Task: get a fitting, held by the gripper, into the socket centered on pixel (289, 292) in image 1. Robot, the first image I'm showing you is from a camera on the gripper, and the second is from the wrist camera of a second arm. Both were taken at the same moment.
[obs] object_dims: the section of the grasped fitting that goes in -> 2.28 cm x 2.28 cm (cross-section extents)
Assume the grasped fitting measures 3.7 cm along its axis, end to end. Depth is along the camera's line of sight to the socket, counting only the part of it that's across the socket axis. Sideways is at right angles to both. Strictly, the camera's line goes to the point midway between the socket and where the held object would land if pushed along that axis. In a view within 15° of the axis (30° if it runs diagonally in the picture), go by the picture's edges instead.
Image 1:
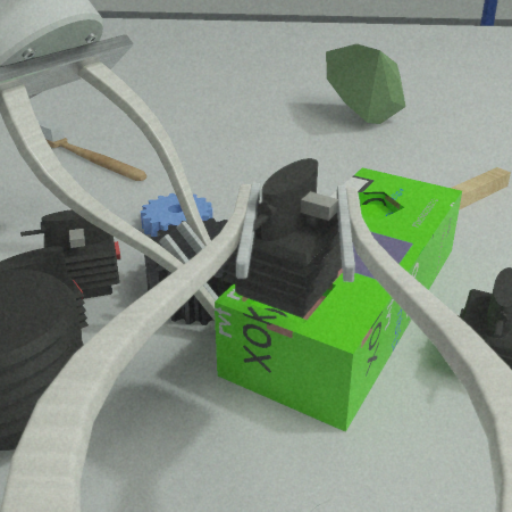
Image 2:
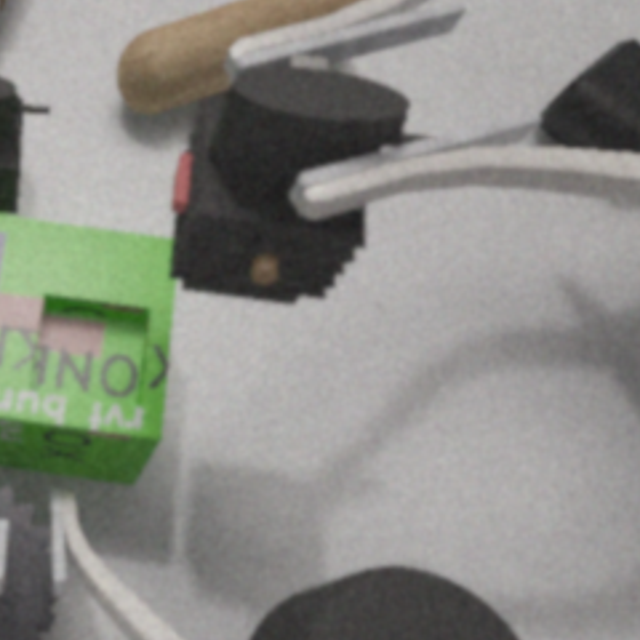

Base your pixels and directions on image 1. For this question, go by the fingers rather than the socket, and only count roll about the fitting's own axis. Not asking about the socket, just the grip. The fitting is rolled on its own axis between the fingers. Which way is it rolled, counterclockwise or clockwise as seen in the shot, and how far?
Clockwise, 27°
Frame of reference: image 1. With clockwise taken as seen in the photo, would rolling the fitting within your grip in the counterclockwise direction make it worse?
No
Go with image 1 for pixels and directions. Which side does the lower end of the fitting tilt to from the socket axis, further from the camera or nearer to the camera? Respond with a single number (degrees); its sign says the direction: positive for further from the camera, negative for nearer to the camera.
0
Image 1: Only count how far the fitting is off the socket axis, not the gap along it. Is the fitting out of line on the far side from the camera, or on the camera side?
On the camera side, 29.2 mm.
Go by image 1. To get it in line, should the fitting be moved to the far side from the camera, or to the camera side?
To the far side from the camera, 29.2 mm.
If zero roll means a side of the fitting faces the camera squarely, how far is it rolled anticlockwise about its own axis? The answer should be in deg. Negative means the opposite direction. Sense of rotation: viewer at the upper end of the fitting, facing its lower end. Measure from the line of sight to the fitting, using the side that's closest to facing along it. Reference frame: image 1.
-28
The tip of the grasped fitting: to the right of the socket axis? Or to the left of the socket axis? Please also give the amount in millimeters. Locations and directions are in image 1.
Left, 0.5 mm
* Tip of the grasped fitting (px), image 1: [287, 287]
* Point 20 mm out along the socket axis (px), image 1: [290, 245]
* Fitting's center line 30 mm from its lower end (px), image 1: [290, 199]
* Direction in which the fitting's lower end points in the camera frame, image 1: [-0.03, 0.88, 0.47]
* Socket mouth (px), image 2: [91, 348]
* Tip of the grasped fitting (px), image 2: [238, 252]
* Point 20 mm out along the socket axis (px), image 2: [102, 299]
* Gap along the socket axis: 23.0 mm
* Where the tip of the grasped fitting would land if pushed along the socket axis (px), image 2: [206, 314]
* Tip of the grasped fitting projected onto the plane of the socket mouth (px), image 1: [285, 346]
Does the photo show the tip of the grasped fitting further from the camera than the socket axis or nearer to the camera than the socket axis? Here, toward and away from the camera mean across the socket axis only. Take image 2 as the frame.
Further
